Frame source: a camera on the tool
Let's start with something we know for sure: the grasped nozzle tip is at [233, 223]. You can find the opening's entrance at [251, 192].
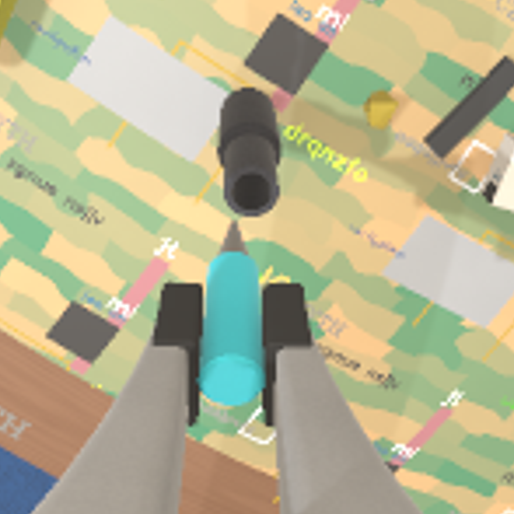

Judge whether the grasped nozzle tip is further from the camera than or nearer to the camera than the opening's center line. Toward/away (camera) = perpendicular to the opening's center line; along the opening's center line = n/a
Further
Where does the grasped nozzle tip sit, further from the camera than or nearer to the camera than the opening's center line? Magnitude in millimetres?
Further, 5.9 mm
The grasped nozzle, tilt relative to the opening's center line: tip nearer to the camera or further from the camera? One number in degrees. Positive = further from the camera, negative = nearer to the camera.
0
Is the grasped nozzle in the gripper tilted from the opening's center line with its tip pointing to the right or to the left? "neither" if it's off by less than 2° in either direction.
neither
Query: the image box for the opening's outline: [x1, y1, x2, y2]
[231, 173, 271, 210]
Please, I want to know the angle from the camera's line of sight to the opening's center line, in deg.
21°
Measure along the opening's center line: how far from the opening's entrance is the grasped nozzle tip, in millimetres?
Can't tell exactly from this far: about 3 to 28 mm. A closer look would help.
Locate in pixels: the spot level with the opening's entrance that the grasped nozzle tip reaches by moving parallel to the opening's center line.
[234, 210]
